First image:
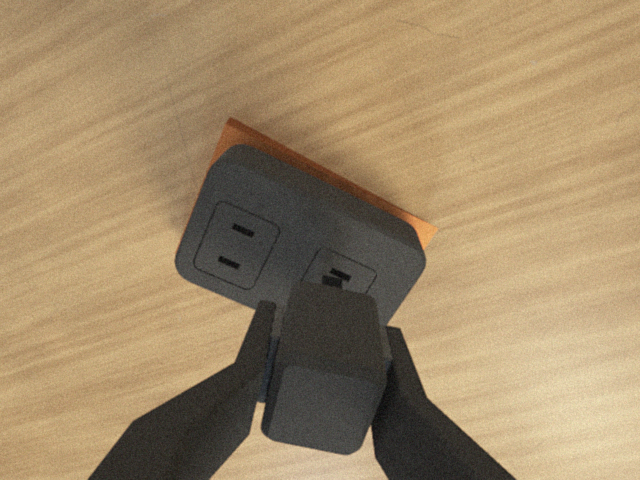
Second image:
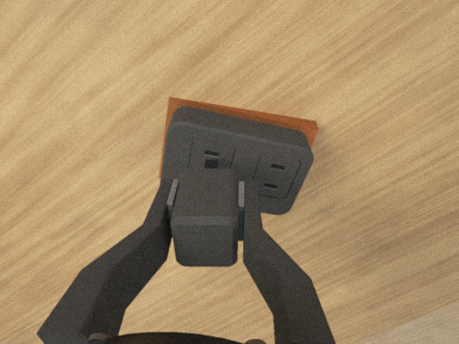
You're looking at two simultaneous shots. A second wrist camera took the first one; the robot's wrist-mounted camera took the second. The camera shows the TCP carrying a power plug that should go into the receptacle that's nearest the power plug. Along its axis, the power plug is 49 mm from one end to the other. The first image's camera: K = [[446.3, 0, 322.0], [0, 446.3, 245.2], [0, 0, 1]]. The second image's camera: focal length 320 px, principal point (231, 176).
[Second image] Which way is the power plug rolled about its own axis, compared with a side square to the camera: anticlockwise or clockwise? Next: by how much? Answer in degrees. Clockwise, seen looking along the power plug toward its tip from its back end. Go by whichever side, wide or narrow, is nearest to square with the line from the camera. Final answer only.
Anticlockwise, 6 deg
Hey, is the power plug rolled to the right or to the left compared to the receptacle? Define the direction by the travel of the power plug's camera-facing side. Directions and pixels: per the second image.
Left
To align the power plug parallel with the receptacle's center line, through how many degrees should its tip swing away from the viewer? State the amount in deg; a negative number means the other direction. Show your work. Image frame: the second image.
Tip at (212, 170)
30 mm back along its center line: (208, 212)
If it were straight, that would be at (208, 212)
The difference has a component of 0.0 px toward the viewer
At about 1.76 px/mm, that's 0.0 / 1.76 = 0.0 mm
Its back end leans asin(0.0 / 30) = 0° that way
=> 0
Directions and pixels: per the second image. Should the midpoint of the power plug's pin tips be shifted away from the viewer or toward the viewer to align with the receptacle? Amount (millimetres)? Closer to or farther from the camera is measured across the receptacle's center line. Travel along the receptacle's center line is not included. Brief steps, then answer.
The second image: tip at (212, 170), receptacle at (209, 164)
The first image: tip at (327, 294), receptacle at (331, 290)
Let g be the gap along the axis, d the offset away from the second image's camera, and s the offset to the right in the second image
s ≈ 1.6 mm
In the second image it looks 3.1 mm out along the axis: 0.57 g + 0.82 d - 0.01 s = 3.1
In the first image it looks 1.5 mm out along the axis: 0.52 g - 0.81 d - 0.27 s = 1.5
Solving: g = 4.6 mm, d = 0.6 mm
=> Toward, 0.6 mm
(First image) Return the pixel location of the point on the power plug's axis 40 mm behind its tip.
(322, 384)
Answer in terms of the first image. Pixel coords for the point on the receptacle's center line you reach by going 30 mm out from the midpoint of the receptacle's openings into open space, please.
(329, 348)
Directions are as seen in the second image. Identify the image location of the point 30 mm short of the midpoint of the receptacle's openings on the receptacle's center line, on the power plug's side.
(205, 203)
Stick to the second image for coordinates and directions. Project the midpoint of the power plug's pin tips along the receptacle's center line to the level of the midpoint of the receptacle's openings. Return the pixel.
(212, 165)
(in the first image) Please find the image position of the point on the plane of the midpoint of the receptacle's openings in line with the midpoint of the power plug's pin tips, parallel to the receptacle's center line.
(327, 287)
